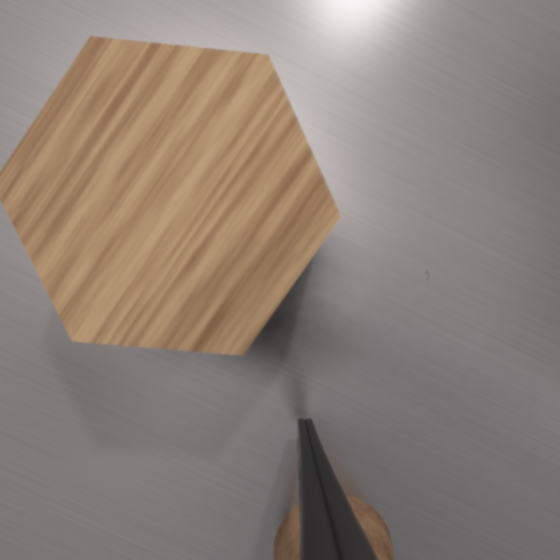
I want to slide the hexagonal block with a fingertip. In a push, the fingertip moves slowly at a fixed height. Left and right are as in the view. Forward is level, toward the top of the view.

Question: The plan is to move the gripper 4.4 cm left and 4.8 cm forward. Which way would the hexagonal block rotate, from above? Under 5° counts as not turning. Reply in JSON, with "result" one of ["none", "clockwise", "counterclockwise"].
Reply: {"result": "clockwise"}
